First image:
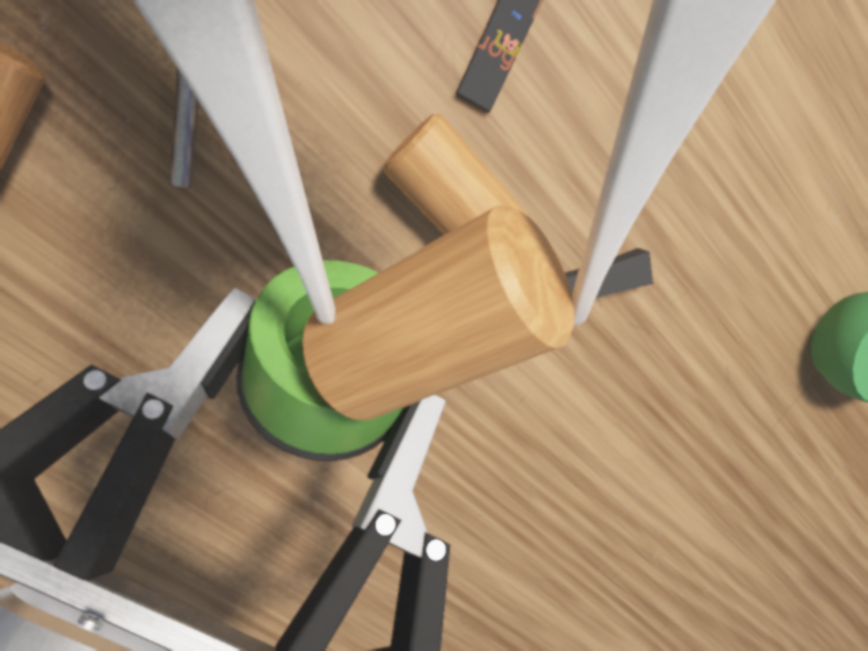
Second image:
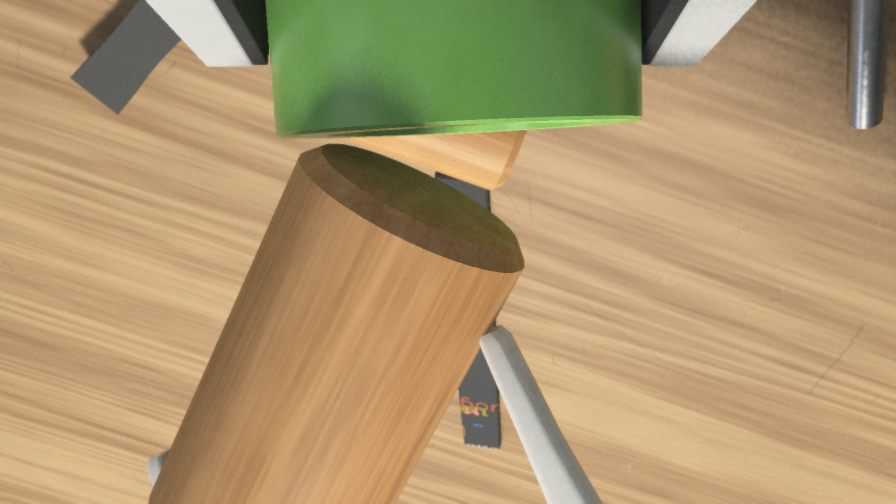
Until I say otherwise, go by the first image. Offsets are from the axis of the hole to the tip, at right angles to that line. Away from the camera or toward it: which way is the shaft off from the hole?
toward
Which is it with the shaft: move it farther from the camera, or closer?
Move it farther from the camera, 14.5 mm.
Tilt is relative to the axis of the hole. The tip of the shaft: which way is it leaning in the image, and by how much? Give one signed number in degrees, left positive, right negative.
30°
